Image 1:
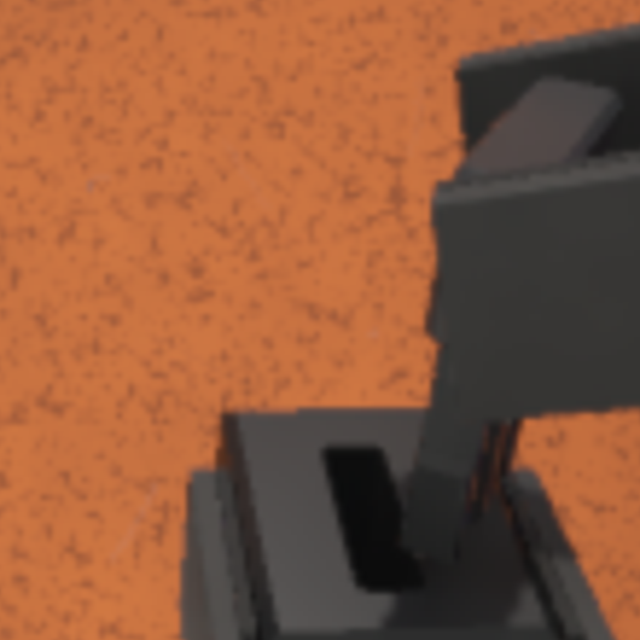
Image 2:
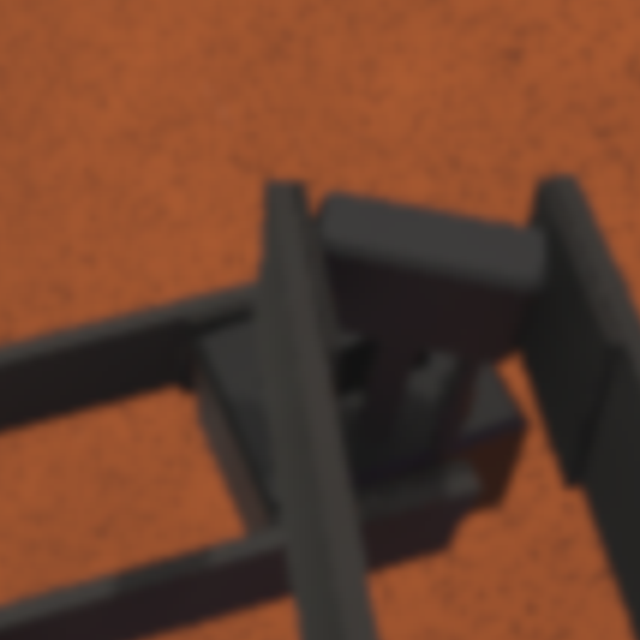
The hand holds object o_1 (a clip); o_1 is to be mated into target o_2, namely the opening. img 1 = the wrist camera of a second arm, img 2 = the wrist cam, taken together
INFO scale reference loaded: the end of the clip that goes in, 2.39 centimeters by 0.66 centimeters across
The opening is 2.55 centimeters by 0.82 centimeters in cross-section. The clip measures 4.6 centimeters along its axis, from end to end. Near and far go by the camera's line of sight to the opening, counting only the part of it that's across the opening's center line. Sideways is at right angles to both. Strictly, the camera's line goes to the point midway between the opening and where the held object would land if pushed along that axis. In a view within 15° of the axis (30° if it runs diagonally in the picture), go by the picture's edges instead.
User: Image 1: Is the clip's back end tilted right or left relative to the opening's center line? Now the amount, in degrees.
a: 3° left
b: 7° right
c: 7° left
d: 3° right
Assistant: a
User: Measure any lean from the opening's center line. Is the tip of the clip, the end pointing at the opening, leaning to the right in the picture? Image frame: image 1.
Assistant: Yes
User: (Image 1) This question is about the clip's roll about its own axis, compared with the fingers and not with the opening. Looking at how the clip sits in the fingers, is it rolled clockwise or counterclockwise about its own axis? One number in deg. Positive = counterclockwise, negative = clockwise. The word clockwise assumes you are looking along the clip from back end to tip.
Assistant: -15
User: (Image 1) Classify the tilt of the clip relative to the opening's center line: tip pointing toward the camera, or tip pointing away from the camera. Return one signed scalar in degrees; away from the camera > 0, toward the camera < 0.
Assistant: -5
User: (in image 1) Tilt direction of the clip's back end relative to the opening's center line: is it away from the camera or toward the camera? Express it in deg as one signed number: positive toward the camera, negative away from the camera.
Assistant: -5
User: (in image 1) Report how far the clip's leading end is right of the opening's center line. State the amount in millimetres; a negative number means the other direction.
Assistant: 9.4
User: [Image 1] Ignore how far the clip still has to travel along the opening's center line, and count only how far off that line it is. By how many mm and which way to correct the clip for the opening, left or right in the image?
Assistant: 9.4 mm left
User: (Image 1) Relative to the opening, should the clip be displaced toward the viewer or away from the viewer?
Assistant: Toward the viewer
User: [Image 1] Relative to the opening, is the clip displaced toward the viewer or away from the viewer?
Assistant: Away from the viewer
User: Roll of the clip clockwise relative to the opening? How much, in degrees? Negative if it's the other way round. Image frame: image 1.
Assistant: 33
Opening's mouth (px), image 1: [370, 514]
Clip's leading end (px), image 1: [456, 506]
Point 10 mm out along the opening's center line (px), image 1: [385, 450]
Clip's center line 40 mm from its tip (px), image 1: [529, 187]
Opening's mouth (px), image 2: [346, 370]
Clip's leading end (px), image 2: [373, 422]
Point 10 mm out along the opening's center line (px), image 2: [349, 337]
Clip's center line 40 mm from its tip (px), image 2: [423, 264]
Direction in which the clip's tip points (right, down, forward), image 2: [0.01, 0.55, 0.84]
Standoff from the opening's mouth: 1.2 mm
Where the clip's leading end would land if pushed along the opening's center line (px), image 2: [373, 426]
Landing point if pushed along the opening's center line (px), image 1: [454, 513]
